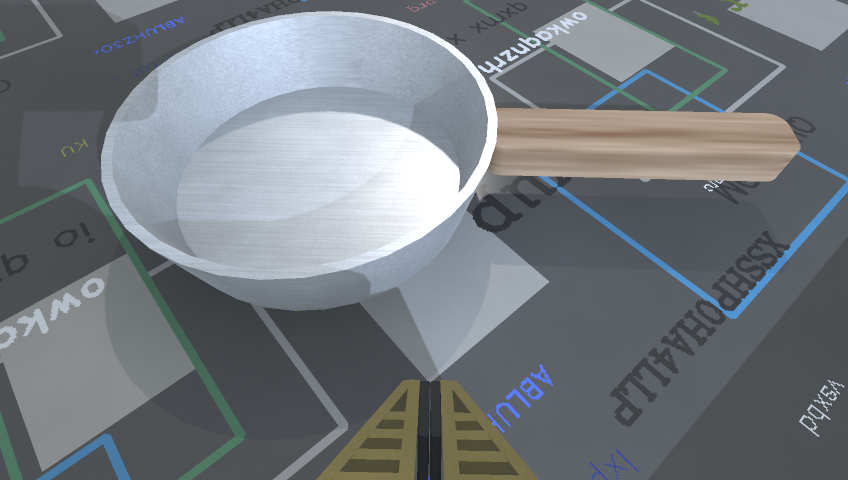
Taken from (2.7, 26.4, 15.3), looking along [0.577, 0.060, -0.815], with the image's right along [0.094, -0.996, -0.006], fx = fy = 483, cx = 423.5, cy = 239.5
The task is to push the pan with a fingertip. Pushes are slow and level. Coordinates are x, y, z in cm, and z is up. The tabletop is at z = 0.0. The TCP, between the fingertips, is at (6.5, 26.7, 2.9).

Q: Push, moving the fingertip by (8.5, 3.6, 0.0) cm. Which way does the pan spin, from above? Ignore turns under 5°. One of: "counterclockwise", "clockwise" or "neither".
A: neither
